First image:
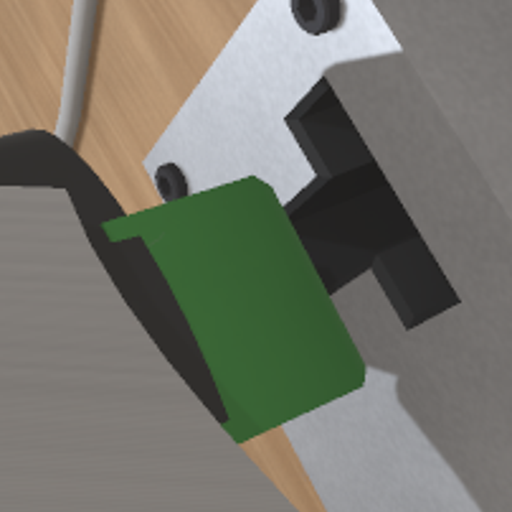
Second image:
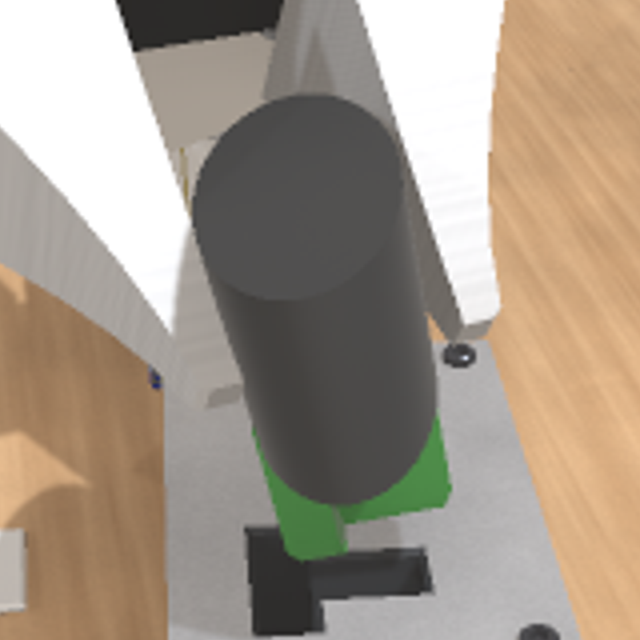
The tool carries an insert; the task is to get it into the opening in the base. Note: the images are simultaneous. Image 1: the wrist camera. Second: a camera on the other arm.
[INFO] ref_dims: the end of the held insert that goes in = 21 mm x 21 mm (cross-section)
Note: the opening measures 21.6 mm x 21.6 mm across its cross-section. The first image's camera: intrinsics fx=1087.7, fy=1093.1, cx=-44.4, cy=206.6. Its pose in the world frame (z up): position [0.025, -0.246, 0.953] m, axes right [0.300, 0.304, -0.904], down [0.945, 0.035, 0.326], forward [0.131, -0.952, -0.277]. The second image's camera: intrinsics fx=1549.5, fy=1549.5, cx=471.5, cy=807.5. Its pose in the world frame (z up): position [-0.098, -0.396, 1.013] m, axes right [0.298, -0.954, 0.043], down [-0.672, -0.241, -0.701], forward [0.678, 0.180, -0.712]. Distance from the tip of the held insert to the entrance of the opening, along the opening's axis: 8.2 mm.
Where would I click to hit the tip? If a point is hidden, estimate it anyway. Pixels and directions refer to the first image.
(261,306)
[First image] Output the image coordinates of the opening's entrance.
(330,231)
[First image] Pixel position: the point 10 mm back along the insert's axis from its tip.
(183,337)
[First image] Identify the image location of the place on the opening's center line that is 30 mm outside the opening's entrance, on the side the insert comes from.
(63,341)
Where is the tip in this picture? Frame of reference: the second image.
(371,504)
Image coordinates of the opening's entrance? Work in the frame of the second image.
(340,574)
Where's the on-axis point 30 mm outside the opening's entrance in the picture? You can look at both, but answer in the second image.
(335,364)
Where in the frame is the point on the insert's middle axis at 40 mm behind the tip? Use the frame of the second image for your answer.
(300,202)
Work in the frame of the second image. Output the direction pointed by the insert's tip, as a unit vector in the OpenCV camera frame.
[0.14, 0.67, 0.72]
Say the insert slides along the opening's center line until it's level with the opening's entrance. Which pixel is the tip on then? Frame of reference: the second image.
(371,556)
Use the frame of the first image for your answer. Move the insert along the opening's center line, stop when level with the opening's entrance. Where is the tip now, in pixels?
(328,278)
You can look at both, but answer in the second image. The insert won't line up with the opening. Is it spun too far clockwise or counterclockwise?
It's spun 3° too far clockwise.
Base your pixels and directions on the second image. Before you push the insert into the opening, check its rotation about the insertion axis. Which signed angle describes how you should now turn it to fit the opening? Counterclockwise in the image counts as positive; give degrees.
+3°
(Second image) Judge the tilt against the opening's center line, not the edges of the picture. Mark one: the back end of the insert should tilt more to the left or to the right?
right
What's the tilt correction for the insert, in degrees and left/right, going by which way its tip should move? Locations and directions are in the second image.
11° left
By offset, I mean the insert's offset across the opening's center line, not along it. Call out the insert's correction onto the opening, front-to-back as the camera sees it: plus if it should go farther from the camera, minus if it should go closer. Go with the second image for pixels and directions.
-4 mm
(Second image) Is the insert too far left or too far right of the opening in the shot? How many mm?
Right, 4 mm
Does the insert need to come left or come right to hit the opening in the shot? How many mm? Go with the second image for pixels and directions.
Left, 4 mm
